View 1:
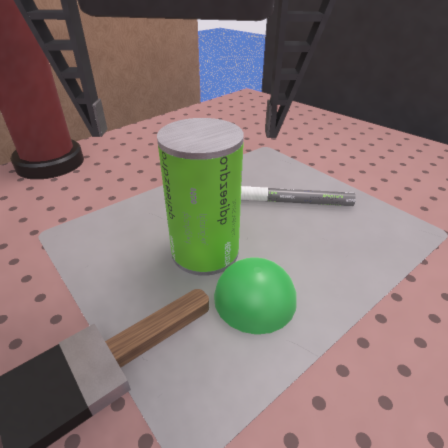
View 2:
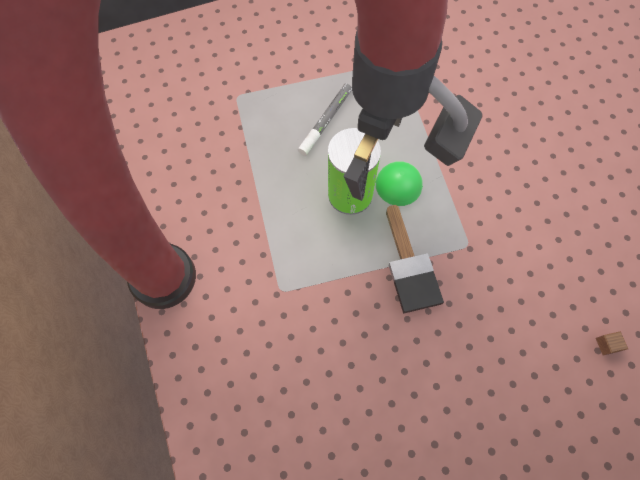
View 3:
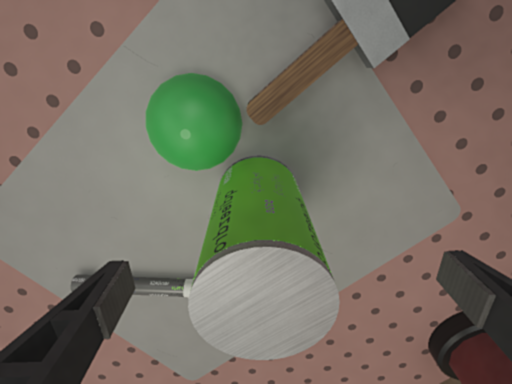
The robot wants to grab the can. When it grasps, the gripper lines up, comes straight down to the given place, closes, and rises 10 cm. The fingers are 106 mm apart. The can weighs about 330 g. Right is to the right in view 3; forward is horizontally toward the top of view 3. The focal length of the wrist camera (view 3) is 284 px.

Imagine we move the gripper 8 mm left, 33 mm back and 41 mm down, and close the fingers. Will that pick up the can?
Yes.

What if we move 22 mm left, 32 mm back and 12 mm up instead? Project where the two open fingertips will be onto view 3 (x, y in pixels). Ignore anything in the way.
(74, 370) and (374, 360)

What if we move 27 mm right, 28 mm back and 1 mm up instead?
(216, 331) and (491, 323)

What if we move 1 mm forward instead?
(132, 273) and (439, 264)

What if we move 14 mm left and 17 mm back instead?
(102, 310) and (390, 301)
